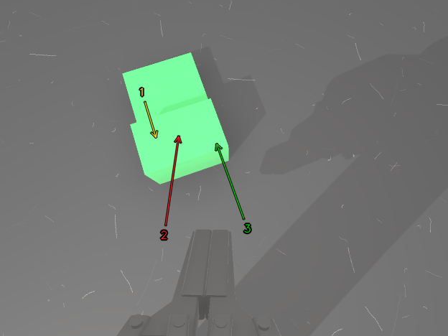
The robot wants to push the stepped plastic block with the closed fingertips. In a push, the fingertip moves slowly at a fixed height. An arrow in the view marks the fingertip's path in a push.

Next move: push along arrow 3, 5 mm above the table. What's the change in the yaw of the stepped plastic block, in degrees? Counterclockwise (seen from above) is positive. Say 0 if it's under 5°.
12

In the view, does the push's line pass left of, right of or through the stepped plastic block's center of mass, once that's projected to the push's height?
Right of it

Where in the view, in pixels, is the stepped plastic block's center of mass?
(177, 124)

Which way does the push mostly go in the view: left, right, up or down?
up

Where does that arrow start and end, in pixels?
From (243, 218) to (216, 143)
